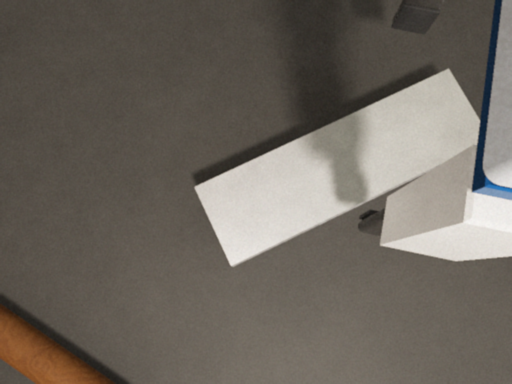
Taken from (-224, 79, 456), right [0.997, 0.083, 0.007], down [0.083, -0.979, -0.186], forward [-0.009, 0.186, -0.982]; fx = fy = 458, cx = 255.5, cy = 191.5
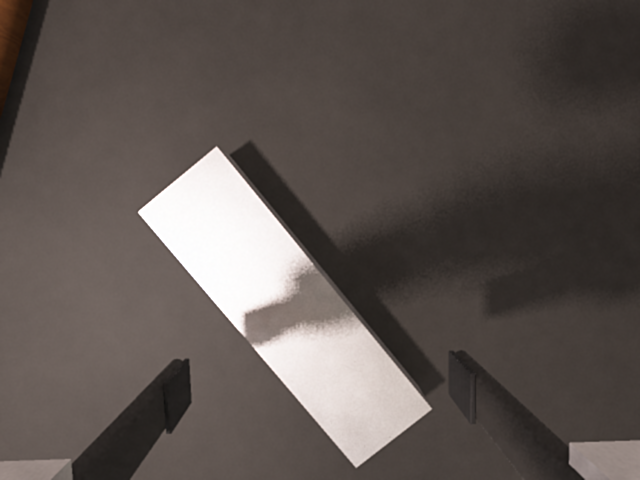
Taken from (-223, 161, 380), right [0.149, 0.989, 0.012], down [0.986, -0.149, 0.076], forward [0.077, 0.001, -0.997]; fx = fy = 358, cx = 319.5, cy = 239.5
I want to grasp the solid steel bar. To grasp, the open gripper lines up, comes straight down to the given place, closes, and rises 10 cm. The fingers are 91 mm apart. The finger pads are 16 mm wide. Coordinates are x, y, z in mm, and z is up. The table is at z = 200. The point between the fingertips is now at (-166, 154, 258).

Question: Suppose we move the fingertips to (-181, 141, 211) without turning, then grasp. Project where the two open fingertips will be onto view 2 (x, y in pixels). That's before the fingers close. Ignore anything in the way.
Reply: (191, 308) and (381, 302)

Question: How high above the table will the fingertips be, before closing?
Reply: 11 mm

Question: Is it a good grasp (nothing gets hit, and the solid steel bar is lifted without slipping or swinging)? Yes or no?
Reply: No

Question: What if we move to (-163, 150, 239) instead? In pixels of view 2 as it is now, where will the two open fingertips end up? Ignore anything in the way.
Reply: (199, 368) and (423, 361)

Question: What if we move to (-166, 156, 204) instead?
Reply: (232, 329) and (412, 324)

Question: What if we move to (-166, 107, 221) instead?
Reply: (115, 358) and (316, 352)

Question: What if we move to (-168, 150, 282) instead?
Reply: (147, 414) and (466, 403)

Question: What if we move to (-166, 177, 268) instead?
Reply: (250, 384) and (529, 375)

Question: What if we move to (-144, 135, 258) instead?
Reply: (150, 447) and (404, 439)

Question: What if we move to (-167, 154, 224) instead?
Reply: (216, 343) and (420, 337)
